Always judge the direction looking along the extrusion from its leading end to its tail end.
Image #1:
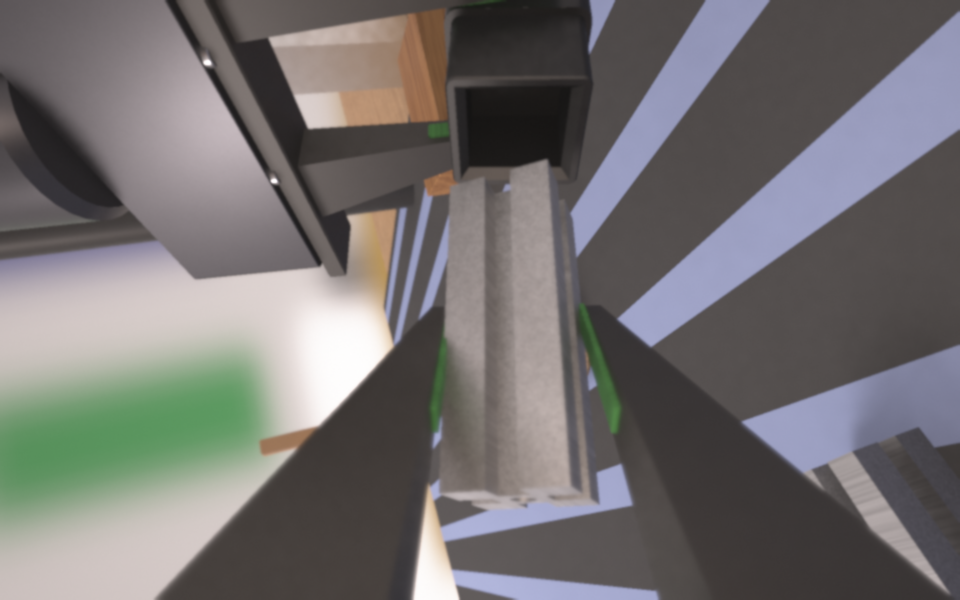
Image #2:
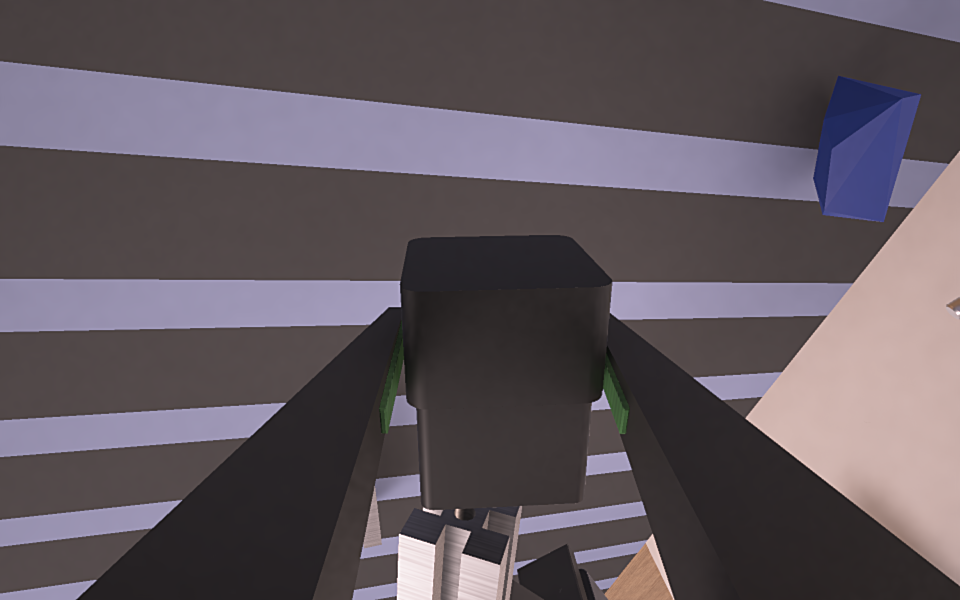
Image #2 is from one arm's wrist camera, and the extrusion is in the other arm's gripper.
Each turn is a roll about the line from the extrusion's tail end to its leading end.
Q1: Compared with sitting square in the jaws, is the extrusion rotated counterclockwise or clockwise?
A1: Clockwise
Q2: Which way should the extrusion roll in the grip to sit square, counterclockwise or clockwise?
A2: Counterclockwise
